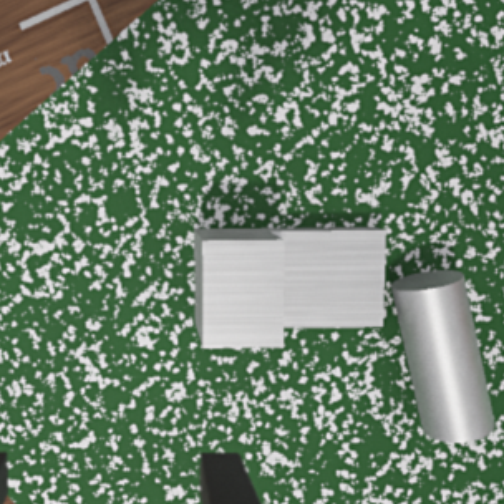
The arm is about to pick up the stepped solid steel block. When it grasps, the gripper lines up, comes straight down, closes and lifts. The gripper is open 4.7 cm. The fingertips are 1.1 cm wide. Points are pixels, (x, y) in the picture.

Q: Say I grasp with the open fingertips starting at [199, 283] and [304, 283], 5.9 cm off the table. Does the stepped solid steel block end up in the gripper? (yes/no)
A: no
